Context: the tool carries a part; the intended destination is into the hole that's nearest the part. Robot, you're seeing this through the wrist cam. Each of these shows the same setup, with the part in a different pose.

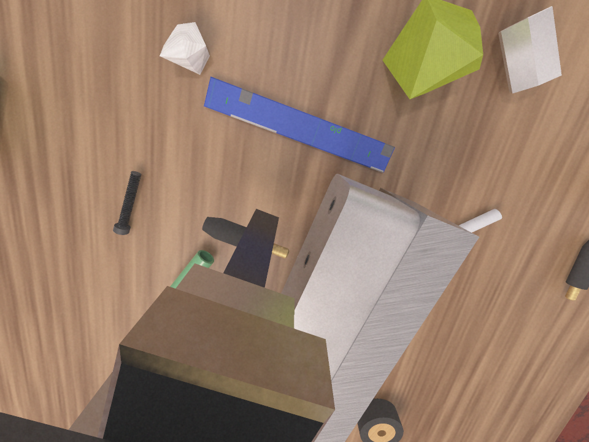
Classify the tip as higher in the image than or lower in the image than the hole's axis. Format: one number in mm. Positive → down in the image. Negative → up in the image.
+0.7
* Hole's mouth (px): [307, 259]

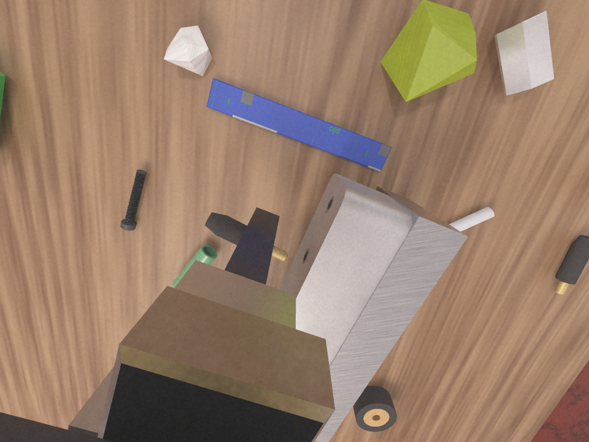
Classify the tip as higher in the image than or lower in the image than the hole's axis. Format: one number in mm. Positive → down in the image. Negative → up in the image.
+4.4
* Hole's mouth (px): [305, 255]

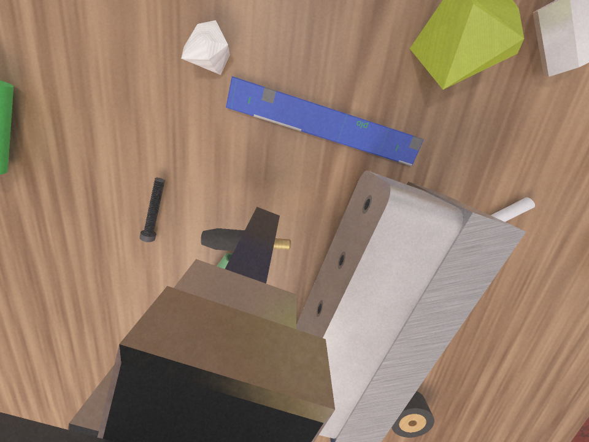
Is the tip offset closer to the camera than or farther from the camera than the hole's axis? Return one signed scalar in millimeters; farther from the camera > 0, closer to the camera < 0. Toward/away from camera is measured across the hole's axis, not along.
+3.7
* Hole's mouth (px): [341, 260]

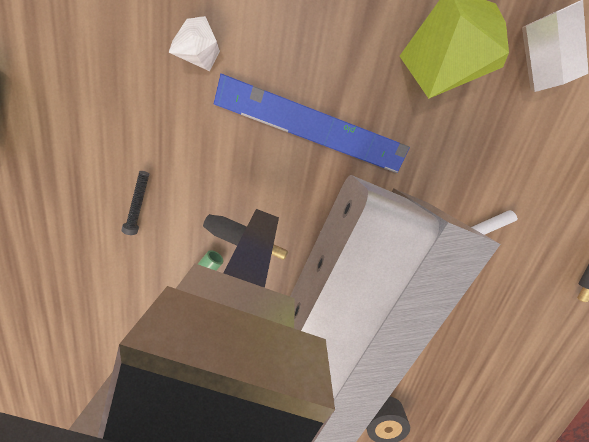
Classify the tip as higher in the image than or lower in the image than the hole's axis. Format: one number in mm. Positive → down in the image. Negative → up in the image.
+2.3
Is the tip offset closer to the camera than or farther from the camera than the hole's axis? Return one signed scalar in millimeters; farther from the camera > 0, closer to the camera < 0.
+2.2
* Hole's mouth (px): [320, 263]

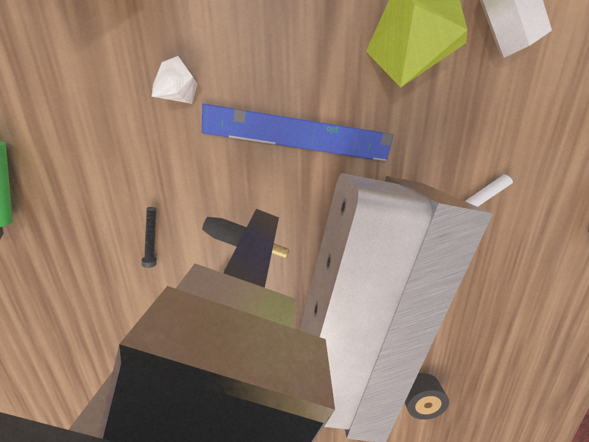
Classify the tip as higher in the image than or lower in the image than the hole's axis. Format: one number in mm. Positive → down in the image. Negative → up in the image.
-0.6
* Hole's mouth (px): [328, 261]

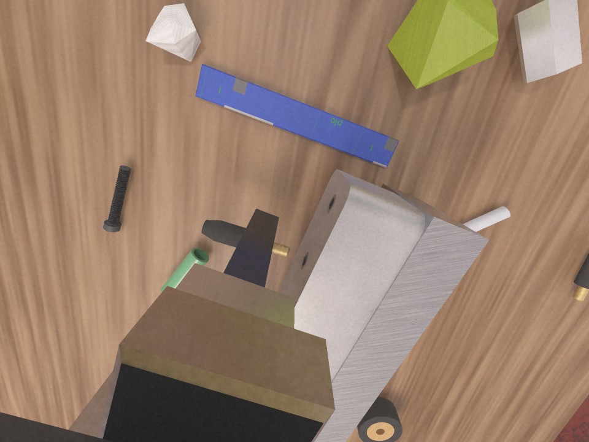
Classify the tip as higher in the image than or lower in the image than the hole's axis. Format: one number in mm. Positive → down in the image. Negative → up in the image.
-1.2
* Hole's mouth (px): [304, 260]

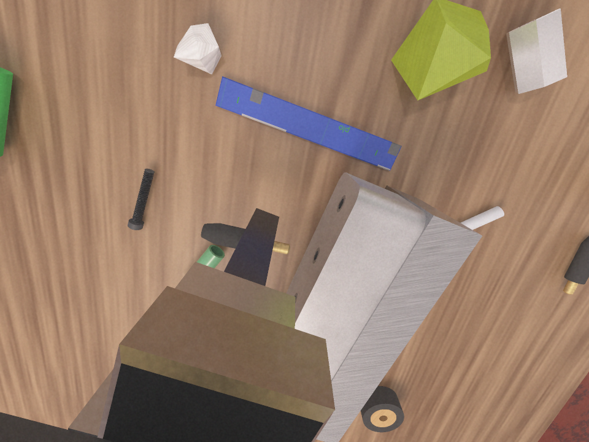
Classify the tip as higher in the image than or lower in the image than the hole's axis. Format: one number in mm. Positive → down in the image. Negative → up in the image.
+2.0
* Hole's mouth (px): [316, 255]
